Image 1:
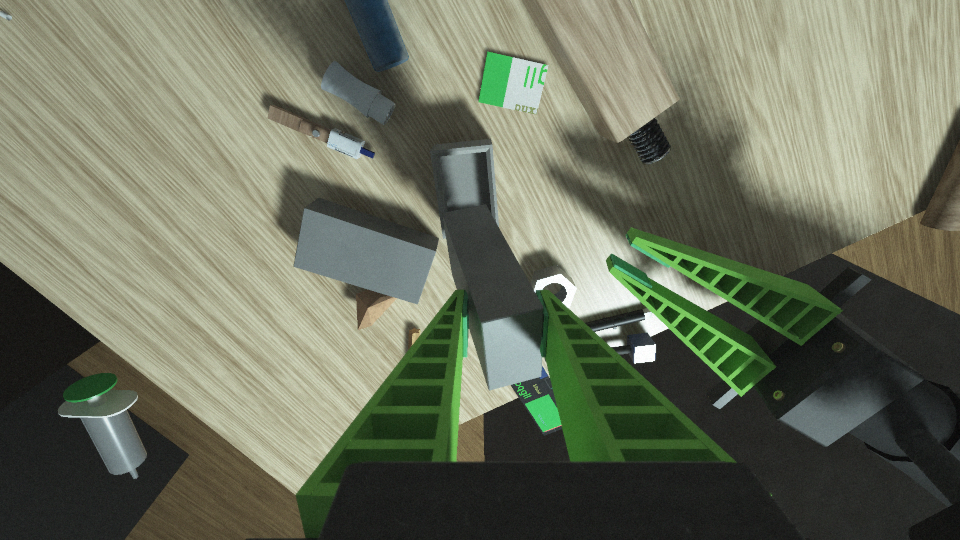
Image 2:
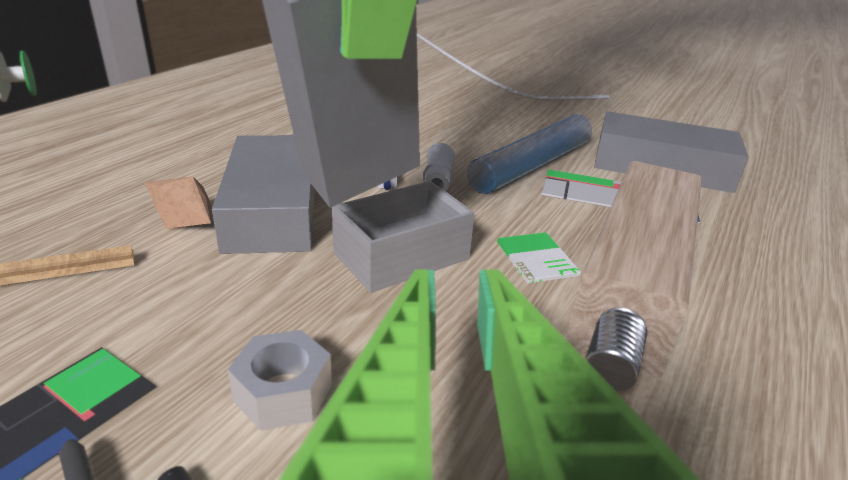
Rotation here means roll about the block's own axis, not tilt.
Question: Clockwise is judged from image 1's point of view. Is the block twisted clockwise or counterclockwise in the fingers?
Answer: Counterclockwise
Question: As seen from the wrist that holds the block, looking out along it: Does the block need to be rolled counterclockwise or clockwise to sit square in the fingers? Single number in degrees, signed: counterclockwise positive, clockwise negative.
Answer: -5
